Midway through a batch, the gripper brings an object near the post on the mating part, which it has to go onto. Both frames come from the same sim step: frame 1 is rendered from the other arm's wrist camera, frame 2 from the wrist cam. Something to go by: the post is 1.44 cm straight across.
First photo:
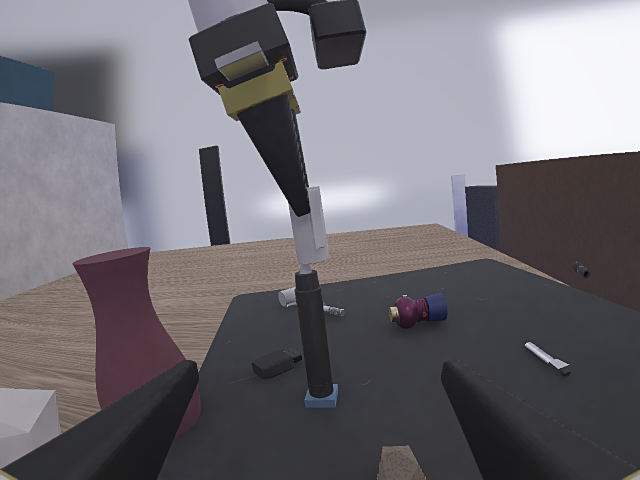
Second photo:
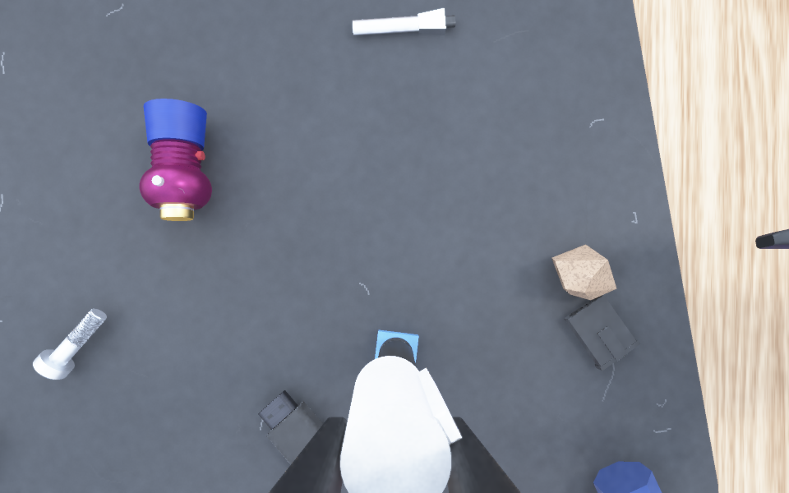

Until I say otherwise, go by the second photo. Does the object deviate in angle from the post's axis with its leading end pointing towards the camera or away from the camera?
towards
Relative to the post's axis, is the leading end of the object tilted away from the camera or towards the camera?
towards
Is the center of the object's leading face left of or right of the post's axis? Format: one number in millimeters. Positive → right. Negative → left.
-2.0
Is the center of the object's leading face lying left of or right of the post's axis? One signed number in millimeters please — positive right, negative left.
-2.0
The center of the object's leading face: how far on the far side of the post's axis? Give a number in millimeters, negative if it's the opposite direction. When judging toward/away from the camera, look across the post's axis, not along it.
-5.3
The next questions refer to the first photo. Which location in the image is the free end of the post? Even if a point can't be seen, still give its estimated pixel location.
(304, 262)
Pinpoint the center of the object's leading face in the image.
(313, 259)
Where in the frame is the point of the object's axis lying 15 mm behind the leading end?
(309, 234)
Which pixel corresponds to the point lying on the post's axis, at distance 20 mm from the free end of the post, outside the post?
(300, 228)
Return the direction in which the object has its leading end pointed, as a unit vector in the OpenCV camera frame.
[0.14, 0.97, 0.18]
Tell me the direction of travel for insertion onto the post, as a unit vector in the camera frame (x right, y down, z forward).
[0.11, 0.98, 0.15]
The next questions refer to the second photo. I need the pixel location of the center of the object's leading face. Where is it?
(389, 391)
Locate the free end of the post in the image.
(396, 410)
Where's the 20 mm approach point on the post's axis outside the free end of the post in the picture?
(397, 438)
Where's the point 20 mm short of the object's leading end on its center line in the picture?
(392, 417)
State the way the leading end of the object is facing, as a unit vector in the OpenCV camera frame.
[-0.04, 0.04, 1.00]
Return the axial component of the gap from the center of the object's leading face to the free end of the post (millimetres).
0.6
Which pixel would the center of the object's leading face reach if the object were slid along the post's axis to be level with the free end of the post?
(389, 390)
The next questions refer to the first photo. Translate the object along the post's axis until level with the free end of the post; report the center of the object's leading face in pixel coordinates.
(313, 260)
